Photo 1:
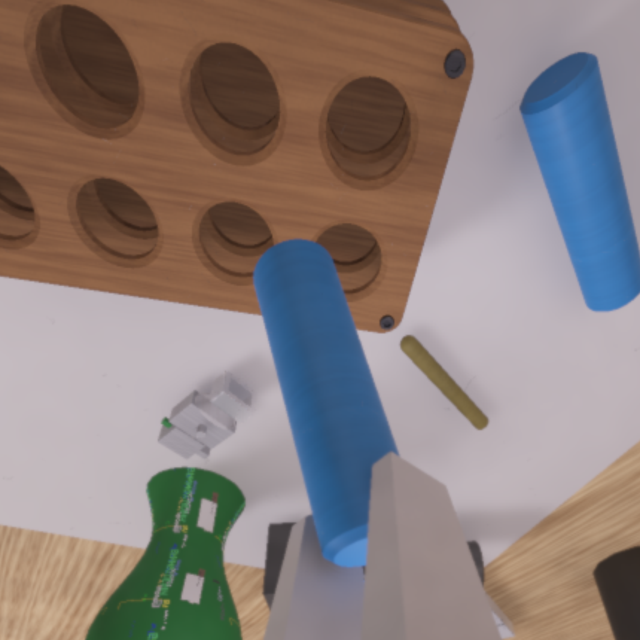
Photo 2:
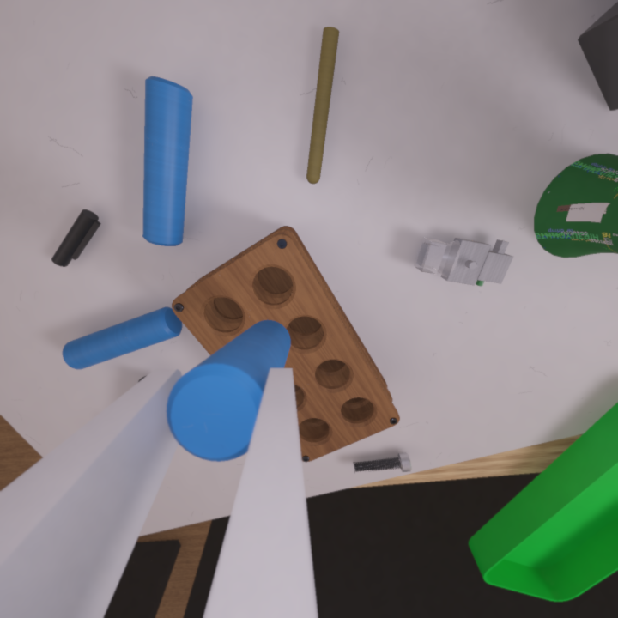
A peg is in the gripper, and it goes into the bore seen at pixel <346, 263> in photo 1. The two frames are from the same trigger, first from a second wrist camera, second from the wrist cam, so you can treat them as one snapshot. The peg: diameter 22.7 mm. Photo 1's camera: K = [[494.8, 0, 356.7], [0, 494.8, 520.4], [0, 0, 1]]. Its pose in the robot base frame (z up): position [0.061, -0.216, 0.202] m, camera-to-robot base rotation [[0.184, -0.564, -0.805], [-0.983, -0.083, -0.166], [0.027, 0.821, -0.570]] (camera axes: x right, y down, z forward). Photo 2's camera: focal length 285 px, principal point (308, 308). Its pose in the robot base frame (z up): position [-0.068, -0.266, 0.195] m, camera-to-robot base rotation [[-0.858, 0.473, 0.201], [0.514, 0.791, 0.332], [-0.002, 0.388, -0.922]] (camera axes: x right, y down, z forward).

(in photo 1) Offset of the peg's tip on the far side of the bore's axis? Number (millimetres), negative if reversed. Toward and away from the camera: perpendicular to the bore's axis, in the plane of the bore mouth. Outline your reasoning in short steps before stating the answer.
Photo 1: tip at (293, 271), bore at (346, 263)
Photo 2: tip at (268, 341), bore at (272, 287)
Let g be the gap along the axis, d the offset away from photo 1's camera, and s the offset to the right in photo 1
s ≈ -16.0 mm
In photo 1 it looks 1.6 mm out along the axis: 0.47 g + 0.88 d + 0.08 s = 1.6
In photo 2 it looks 26.4 mm out along the axis: 0.34 g - 0.81 d - 0.48 s = 26.4
Solving: g = 27.7 mm, d = -11.5 mm
=> -11.5

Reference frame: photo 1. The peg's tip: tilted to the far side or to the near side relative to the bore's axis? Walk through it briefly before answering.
Tip at (293, 271)
50 mm back along its center line: (337, 419)
If it were straight, that would be at (282, 393)
The difference has a component of 31.0 px to the far side
At about 3.3 px/mm, that's 31.0 / 3.3 = 9.4 mm
Its back end leans asin(9.4 / 50) = 11° that way, so its tip points to the near side
=> Near side

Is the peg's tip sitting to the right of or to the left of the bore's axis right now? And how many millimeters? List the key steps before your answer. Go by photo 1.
Tip at (293, 271), bore at (346, 263)
Gap along the axis ≈ 27.8 mm
Pushed straight in, it lands at (297, 223)
Its miss has a component of 50.4 px left
Scale that way ≈ 3.15 px/mm
Offset = 50.4 / 3.15 = 16.0 mm
=> 16.0 mm left

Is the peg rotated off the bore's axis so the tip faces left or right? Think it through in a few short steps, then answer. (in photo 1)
Tip at (293, 271)
50 mm back along its center line: (337, 419)
If it were straight, that would be at (282, 393)
The difference has a component of 54.5 px right
At about 4.38 px/mm, that's 54.5 / 4.38 = 12.4 mm
Its back end leans asin(12.4 / 50) = 14° that way, so its tip points left
=> Left

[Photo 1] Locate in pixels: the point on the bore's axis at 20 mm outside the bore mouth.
(347, 298)

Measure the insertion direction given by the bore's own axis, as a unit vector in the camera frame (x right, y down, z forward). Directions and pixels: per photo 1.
[-0.03, -0.82, 0.57]

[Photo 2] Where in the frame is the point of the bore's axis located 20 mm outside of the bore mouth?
(267, 300)

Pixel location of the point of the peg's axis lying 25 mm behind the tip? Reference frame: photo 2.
(260, 353)

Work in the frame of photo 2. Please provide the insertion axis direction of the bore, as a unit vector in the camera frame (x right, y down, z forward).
[0.00, -0.39, 0.92]

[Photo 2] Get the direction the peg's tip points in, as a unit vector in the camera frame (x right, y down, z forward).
[0.00, -0.08, 1.00]

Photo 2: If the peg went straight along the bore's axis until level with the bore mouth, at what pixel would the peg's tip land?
(274, 318)
